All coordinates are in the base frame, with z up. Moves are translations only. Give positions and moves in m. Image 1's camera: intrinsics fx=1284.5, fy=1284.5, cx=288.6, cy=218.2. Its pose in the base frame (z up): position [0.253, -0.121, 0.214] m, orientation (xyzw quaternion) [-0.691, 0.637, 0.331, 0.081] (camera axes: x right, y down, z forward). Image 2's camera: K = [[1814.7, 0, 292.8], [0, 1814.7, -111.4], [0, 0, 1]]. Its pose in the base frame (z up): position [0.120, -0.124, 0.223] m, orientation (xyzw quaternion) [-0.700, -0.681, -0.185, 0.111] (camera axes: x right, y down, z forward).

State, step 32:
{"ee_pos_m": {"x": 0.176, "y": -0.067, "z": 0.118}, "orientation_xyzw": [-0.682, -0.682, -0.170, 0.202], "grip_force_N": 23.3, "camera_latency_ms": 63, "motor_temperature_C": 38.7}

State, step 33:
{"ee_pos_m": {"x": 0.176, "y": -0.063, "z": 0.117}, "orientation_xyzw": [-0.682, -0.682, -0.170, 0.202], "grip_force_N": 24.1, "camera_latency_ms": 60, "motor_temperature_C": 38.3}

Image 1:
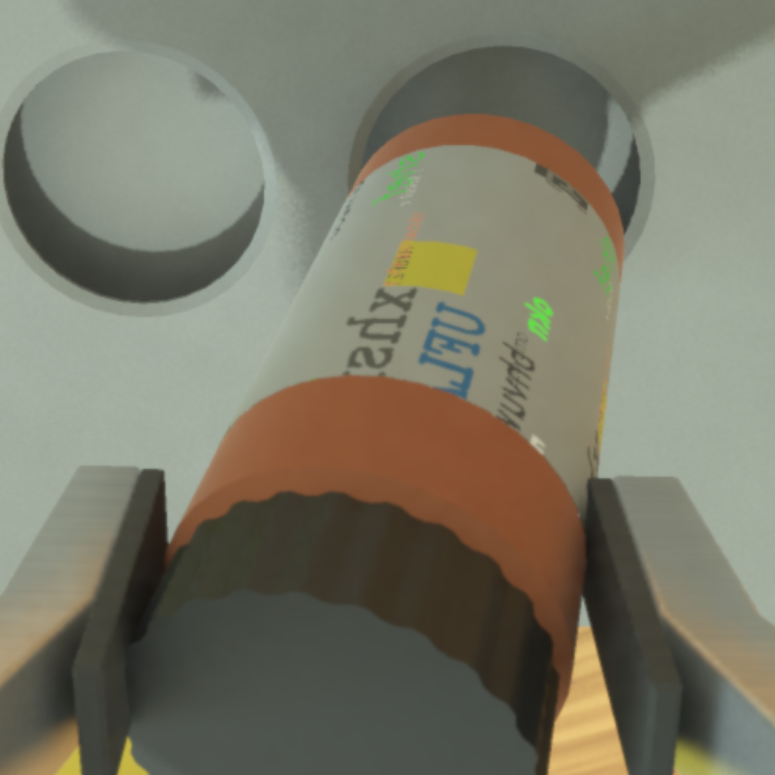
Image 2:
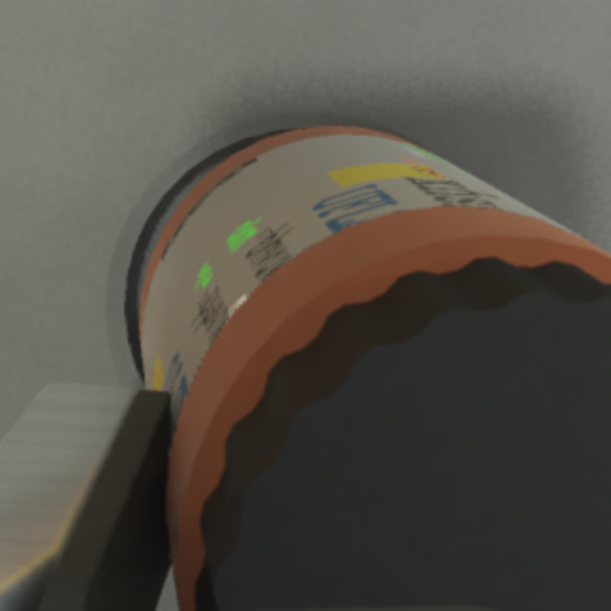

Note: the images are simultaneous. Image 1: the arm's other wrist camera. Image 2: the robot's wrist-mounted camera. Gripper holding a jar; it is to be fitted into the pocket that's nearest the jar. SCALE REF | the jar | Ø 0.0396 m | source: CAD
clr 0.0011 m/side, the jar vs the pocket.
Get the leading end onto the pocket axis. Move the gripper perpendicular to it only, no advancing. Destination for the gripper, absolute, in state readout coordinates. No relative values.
{"x": 0.180, "y": -0.065, "z": 0.116}

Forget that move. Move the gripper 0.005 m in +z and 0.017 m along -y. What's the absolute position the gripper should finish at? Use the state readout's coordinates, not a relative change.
{"x": 0.176, "y": -0.080, "z": 0.122}

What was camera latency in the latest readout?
60 ms
